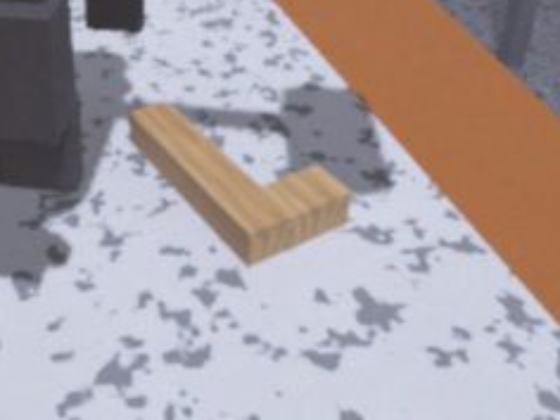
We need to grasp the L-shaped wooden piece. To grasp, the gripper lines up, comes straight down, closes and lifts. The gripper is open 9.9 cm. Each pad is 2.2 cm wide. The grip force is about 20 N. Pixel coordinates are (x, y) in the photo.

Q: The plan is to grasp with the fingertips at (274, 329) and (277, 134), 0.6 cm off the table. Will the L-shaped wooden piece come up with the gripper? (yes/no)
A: yes
